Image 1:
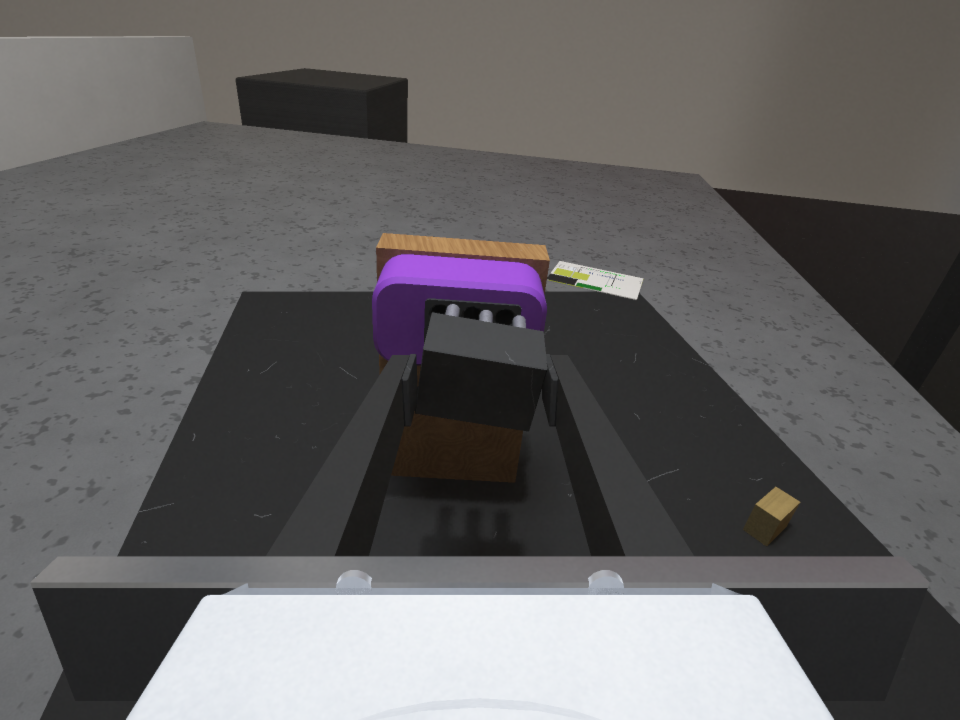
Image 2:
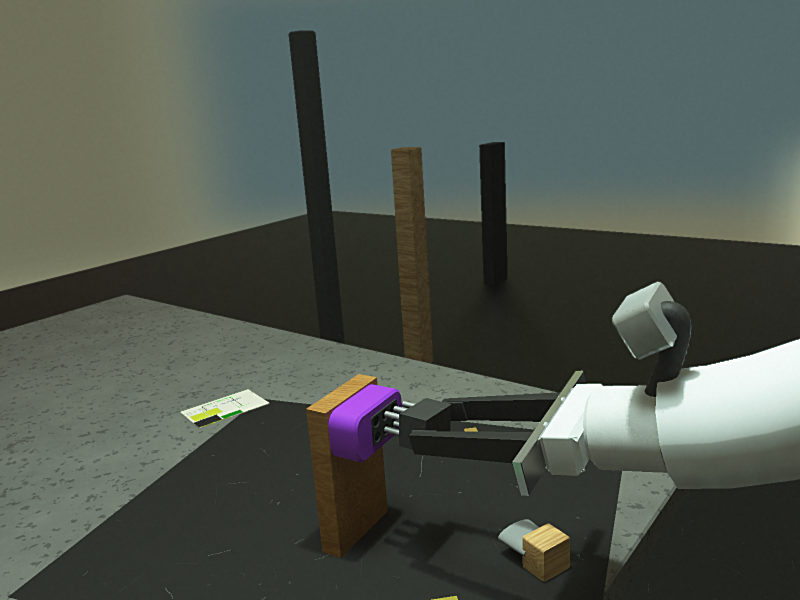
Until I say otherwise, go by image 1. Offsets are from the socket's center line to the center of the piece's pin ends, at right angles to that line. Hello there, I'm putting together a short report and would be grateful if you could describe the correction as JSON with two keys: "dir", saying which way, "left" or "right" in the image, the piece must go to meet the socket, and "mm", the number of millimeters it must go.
{"dir": "left", "mm": 4.4}
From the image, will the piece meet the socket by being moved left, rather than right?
Yes
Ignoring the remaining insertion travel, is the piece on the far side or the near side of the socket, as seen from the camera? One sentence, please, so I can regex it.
It is on the near side.
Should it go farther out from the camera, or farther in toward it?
Farther out from the camera, 3.7 mm.
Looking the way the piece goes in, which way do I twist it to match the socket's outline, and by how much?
Counterclockwise, 5°
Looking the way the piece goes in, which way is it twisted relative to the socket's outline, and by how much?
Clockwise, 5°
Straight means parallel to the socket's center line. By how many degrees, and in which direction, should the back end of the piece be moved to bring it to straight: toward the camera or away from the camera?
2°, toward the camera
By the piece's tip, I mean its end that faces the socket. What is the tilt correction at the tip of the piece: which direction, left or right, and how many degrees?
Left, 2°
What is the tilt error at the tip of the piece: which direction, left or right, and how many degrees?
Right, 2°
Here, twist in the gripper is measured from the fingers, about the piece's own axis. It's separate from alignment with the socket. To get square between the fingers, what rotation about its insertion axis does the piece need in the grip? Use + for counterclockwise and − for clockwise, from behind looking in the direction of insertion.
10°
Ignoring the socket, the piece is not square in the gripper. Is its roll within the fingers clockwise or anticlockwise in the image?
Clockwise
